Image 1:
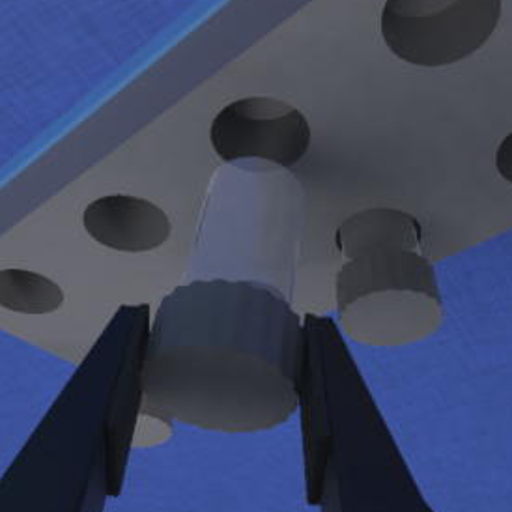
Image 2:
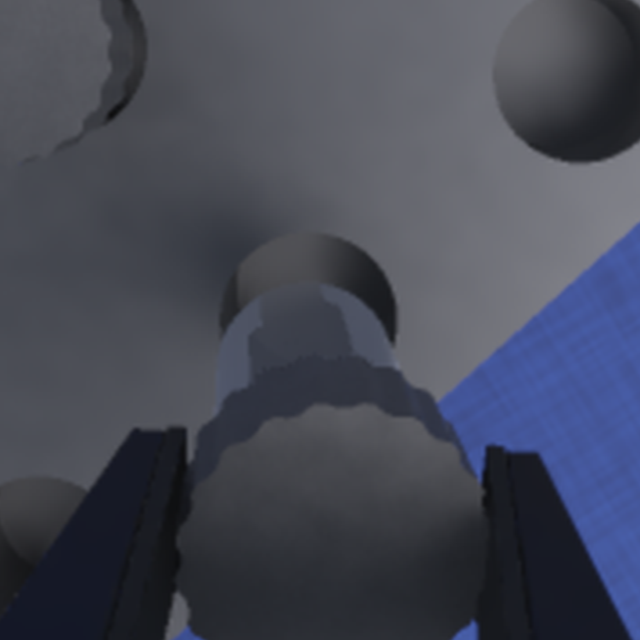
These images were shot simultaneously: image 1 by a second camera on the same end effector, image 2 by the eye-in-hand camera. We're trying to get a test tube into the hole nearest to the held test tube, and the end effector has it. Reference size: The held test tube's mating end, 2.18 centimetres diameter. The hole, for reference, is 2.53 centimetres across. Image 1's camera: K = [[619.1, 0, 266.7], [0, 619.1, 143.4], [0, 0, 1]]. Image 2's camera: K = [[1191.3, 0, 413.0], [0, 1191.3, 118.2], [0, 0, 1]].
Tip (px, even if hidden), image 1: (256, 191)
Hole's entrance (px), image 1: (260, 136)
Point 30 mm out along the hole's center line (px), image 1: (257, 227)
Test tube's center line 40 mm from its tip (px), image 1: (226, 343)
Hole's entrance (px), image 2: (309, 320)
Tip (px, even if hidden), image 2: (304, 364)
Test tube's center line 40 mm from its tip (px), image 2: (328, 507)
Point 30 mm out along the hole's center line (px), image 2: (296, 381)
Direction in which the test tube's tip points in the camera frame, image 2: [-0.15, -0.13, 0.98]
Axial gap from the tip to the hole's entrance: 19.9 mm
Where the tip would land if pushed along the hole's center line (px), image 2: (311, 326)
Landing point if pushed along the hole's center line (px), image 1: (258, 134)
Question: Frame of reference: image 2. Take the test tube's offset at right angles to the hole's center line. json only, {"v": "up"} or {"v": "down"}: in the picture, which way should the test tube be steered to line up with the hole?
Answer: {"v": "up"}
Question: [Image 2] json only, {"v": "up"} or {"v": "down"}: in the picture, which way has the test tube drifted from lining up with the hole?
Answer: {"v": "down"}
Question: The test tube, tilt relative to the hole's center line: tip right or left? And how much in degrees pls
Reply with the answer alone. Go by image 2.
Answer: Left, 6.2°
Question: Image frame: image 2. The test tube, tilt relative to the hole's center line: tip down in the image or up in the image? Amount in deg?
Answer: Up, 3.3°
